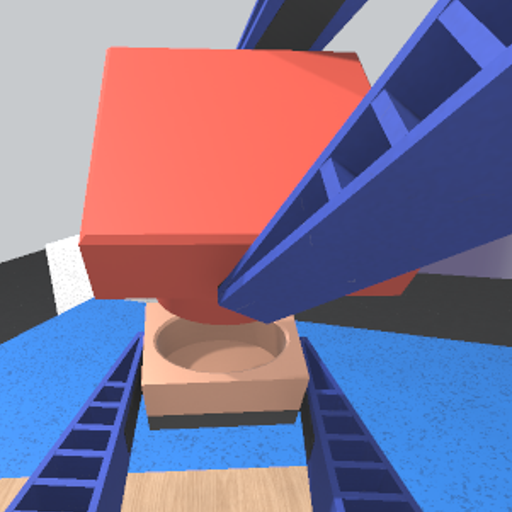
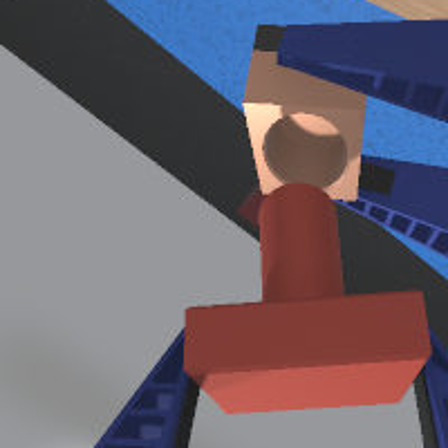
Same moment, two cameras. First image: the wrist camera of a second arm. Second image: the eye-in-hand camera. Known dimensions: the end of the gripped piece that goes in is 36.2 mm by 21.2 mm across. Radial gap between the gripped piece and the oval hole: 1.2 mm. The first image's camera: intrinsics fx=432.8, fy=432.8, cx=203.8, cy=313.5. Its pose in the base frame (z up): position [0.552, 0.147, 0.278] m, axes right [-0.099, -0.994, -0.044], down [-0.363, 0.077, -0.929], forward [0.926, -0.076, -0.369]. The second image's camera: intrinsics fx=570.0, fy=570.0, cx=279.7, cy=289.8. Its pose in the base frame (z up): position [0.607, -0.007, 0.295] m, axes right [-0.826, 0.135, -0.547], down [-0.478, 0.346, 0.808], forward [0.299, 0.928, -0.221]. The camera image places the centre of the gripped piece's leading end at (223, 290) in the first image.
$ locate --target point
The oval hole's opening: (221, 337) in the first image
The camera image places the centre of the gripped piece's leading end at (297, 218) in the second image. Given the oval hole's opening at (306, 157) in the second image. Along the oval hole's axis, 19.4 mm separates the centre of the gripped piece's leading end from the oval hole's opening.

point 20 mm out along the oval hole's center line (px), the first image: (224, 289)
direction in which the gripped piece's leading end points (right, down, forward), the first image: [-0.04, 0.53, 0.85]
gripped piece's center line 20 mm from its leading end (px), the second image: (302, 285)
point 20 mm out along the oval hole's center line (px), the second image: (297, 220)
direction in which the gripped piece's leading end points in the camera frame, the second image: [-0.05, -0.93, 0.37]
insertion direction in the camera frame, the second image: [0.13, -0.93, 0.33]
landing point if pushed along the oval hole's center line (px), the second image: (306, 157)
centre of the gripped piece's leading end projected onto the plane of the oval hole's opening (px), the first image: (221, 337)

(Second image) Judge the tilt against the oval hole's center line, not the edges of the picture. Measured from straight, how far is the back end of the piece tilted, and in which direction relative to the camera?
3°, toward the camera

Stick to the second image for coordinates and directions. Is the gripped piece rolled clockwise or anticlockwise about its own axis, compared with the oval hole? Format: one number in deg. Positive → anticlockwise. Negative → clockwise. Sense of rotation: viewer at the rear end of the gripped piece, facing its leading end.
0

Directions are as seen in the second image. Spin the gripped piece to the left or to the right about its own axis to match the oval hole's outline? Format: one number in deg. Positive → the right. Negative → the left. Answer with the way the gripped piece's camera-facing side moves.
0

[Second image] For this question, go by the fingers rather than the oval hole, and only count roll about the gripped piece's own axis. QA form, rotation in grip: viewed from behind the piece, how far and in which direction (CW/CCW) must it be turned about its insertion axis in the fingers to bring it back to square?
2° CW

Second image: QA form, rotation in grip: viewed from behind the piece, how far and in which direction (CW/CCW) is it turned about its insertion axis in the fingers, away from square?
2° CCW

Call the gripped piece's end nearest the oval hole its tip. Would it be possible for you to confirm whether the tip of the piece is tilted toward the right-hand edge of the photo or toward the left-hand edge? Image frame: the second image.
It is tilted toward the left-hand edge.

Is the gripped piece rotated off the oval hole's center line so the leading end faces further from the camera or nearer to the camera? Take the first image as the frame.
further

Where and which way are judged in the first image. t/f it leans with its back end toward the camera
true
